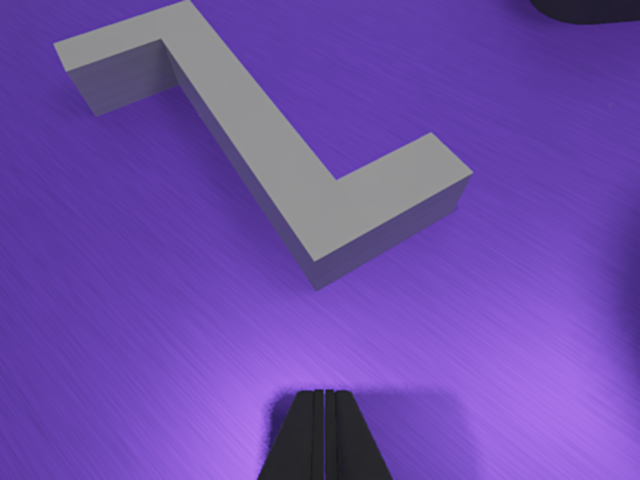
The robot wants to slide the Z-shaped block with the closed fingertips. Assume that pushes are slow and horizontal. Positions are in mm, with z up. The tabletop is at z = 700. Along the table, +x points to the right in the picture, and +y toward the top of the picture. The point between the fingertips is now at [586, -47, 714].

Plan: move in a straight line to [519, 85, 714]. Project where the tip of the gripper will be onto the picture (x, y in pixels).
[162, 60]

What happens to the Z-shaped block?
It slides along with almost no turn.
